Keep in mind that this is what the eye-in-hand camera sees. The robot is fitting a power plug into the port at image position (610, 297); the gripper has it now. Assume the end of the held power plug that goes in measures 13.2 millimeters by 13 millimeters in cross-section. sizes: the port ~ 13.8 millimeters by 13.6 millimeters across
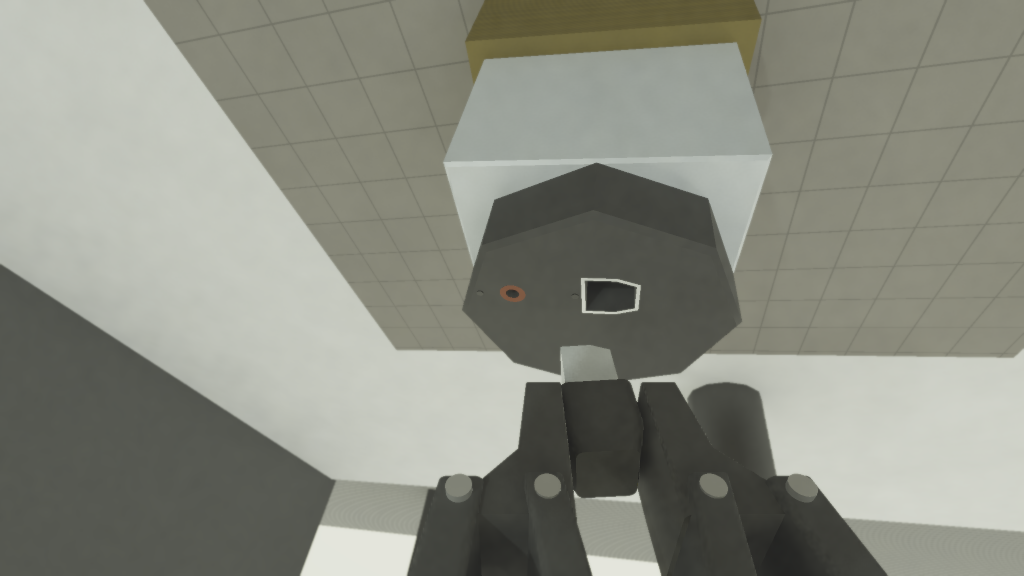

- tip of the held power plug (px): [585, 363]
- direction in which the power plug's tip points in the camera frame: [0.00, -0.52, 0.86]
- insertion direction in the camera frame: [0.15, -0.77, 0.62]
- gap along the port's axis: 16.5 mm
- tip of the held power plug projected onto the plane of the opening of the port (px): [588, 315]
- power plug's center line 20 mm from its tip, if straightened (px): [580, 433]
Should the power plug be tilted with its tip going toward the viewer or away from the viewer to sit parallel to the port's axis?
toward
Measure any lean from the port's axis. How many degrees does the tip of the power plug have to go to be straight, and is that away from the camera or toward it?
19°, toward the camera
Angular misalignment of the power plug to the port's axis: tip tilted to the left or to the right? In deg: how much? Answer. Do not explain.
10° left
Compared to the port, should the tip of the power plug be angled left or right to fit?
Right.
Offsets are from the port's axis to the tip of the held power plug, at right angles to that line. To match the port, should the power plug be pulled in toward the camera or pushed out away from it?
Pulled in
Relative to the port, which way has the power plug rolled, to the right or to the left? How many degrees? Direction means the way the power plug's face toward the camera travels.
2° right
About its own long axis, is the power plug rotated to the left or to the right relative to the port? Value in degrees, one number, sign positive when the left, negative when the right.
-2
